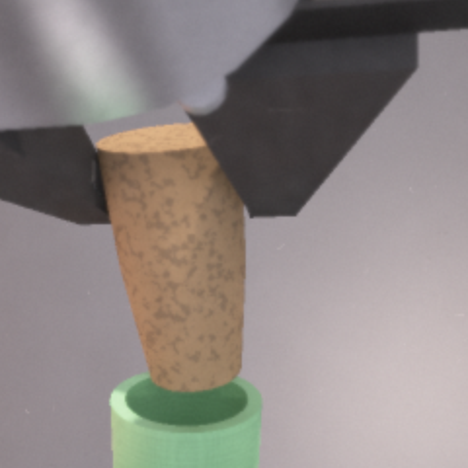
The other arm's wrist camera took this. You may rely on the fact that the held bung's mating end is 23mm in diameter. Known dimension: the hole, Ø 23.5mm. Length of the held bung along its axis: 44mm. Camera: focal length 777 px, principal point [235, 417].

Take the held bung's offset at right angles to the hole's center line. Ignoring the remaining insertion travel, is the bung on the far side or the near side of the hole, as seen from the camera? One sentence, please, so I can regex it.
It is on the far side.
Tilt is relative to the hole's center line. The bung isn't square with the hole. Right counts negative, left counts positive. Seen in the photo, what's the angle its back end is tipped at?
7°
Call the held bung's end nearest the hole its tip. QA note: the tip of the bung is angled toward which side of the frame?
Right
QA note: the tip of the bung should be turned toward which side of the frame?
Left
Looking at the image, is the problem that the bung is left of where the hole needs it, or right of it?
It's right of it.
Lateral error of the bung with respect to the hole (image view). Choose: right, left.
Right
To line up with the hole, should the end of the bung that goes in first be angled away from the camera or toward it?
toward
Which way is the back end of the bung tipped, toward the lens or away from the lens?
Toward the lens
